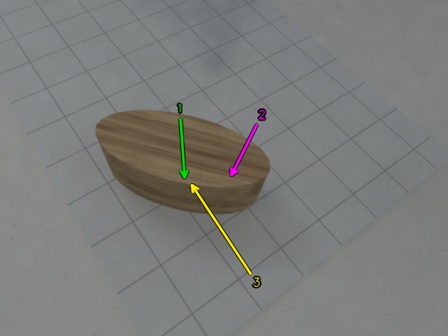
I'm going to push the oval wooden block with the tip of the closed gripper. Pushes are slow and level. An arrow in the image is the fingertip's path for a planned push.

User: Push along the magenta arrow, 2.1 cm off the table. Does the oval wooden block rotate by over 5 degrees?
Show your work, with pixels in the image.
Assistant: The push goes from (256, 124) to (231, 174).
In the image, it goes mostly down.
The center of mass is at (182, 163).
The push's line passes right of the center of mass.
Pushing down, right of the center of mass, turns it clockwise.
Answer: Yes
